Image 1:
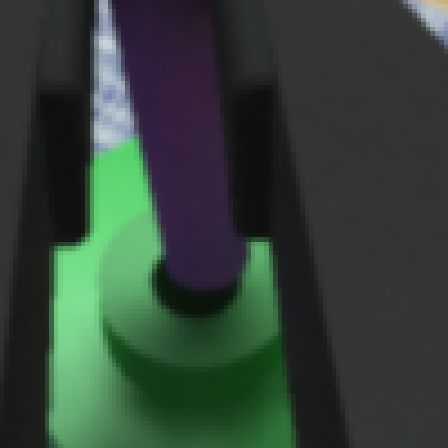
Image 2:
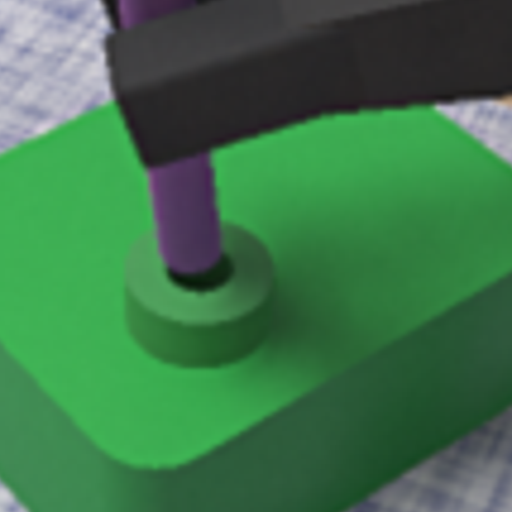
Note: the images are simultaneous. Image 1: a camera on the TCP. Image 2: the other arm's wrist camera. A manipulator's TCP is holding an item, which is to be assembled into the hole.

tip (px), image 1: (207, 255)
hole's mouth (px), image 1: (196, 279)
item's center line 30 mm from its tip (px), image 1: (165, 27)
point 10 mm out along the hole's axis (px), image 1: (196, 225)
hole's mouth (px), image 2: (199, 268)
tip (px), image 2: (190, 246)
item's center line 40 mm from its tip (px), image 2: (160, 21)
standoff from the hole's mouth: 2.9 mm
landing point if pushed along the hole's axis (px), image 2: (190, 262)
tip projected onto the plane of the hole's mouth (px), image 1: (207, 270)
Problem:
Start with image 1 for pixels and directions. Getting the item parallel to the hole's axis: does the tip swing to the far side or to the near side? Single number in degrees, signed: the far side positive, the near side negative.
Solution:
+6
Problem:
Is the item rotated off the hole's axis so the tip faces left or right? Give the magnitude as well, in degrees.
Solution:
right, 7°
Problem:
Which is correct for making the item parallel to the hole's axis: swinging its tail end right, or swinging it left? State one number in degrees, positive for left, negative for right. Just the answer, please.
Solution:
-7
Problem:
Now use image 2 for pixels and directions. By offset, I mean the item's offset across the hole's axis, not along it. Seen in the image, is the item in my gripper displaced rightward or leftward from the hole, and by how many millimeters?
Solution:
Leftward, 1.1 mm
